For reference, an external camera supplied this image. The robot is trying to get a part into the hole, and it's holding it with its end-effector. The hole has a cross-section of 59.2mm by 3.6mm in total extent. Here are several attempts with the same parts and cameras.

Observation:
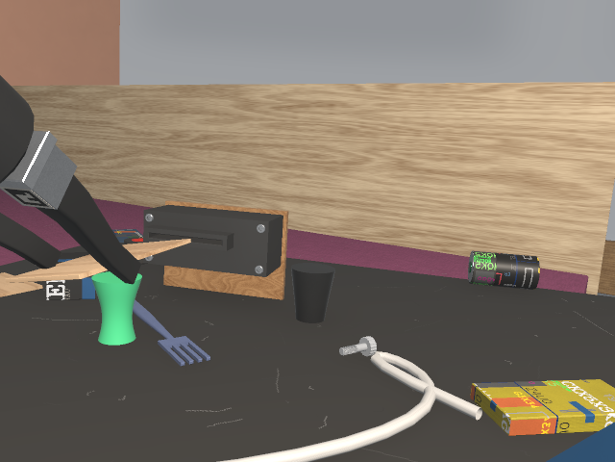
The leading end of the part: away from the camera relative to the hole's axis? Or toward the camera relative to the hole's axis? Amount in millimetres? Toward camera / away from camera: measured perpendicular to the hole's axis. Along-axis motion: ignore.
Away, 6.3 mm
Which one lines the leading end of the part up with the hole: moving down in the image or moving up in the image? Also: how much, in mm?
Down, 3.7 mm
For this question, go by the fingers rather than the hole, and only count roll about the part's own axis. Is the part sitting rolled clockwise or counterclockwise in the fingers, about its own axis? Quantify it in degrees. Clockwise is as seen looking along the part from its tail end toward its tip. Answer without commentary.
Counterclockwise, 12°

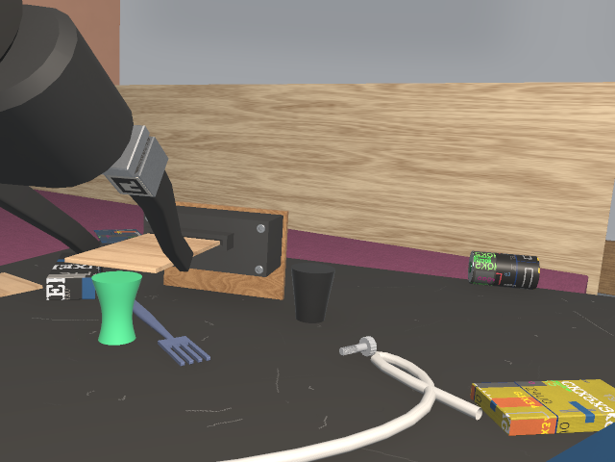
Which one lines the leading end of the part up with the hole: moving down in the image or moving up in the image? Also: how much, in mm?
Down, 0.4 mm
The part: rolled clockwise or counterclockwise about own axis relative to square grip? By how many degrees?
0°

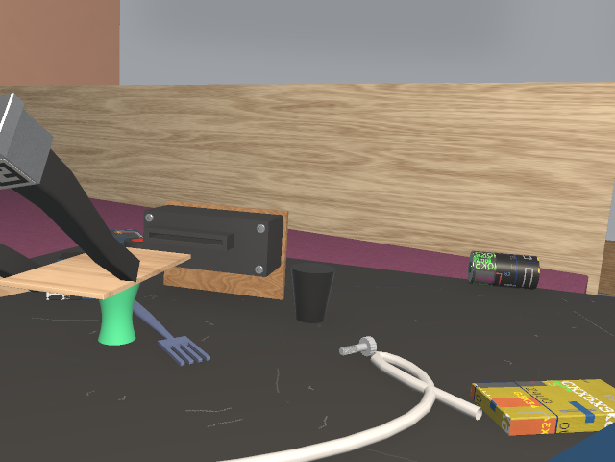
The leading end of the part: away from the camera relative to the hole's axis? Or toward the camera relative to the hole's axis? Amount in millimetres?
Toward, 0.1 mm
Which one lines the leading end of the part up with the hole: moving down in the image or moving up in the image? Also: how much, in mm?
Down, 0.1 mm
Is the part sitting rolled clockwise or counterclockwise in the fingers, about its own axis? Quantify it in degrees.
Clockwise, 11°

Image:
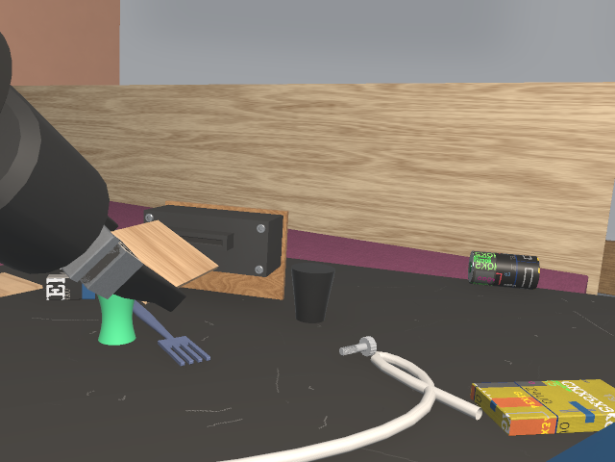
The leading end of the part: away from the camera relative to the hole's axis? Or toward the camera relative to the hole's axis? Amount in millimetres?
Toward, 1.5 mm
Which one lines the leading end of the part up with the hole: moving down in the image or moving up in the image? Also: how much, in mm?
Up, 4.2 mm
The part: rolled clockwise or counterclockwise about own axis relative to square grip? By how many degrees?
Counterclockwise, 1°

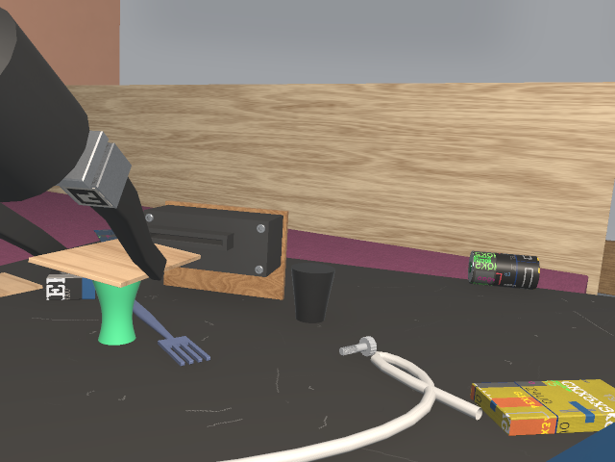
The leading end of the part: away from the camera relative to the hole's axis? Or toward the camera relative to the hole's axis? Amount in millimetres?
Away, 5.9 mm
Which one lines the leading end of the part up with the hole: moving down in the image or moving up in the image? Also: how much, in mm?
Up, 0.4 mm
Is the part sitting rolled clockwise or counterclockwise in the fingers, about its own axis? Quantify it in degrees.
Clockwise, 7°

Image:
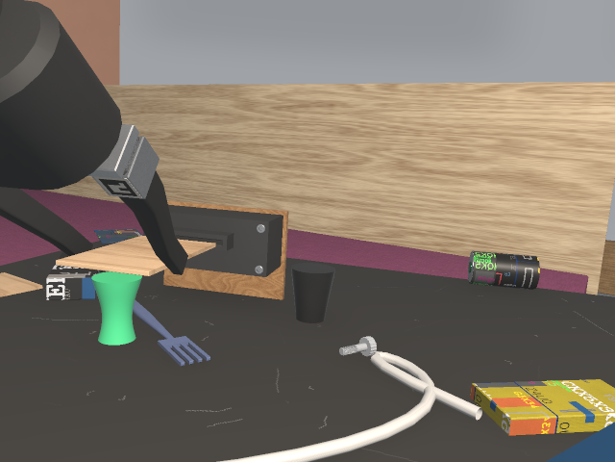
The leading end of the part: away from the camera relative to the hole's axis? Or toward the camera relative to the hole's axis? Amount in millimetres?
0.0 mm
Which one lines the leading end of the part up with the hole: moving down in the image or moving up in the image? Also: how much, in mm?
Down, 0.2 mm
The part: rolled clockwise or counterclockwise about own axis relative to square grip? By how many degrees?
0°

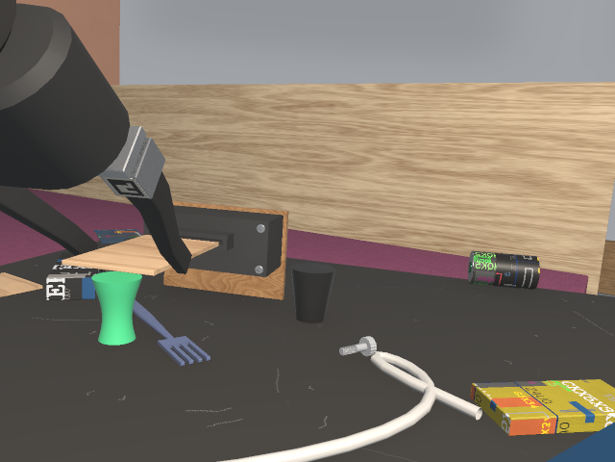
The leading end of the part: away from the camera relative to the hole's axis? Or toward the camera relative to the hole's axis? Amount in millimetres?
0.0 mm
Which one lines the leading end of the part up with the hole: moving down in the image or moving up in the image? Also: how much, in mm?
0.0 mm
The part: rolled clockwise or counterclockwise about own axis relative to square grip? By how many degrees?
0°
